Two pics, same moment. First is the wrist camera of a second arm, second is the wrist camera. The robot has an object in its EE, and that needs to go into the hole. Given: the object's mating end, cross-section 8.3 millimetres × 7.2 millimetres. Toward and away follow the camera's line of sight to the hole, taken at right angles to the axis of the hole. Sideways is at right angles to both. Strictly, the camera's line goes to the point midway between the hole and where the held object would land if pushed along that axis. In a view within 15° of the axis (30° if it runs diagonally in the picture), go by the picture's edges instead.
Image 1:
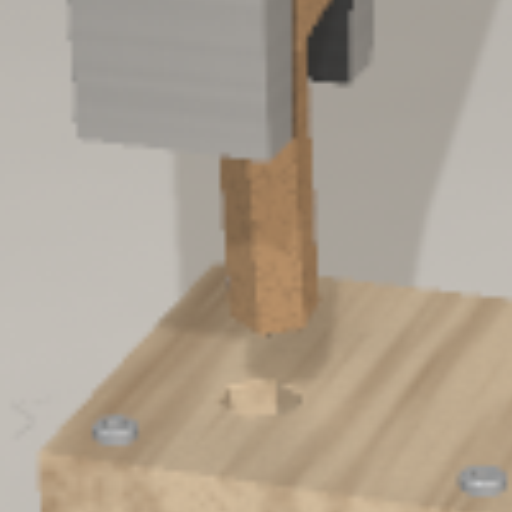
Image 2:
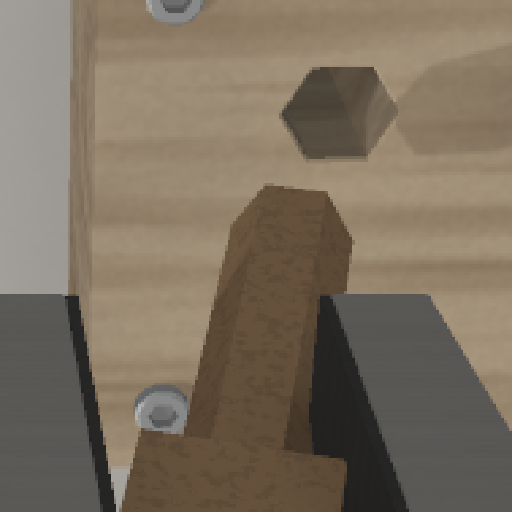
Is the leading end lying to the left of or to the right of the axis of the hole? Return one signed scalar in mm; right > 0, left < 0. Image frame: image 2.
-6
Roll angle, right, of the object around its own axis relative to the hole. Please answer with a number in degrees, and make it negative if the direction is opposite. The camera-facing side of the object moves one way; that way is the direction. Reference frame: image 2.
2
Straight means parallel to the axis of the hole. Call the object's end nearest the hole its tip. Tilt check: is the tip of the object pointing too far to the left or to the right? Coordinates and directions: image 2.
right
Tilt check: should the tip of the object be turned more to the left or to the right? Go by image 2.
left
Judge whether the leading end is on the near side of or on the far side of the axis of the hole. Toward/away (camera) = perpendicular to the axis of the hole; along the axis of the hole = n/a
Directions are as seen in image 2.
far side
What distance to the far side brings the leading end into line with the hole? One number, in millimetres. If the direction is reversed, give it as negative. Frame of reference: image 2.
-1
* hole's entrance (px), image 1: (261, 398)
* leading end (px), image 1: (274, 311)
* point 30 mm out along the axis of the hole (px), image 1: (260, 97)
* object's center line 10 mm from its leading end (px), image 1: (269, 223)
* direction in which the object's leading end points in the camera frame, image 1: [0.07, 0.77, 0.63]
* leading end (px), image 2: (292, 230)
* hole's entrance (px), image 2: (340, 114)
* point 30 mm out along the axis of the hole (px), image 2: (433, 333)
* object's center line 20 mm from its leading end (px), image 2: (261, 395)
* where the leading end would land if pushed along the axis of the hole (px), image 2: (265, 153)
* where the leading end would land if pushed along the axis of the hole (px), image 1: (274, 424)
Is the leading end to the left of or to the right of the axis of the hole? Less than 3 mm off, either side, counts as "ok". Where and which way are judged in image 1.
ok
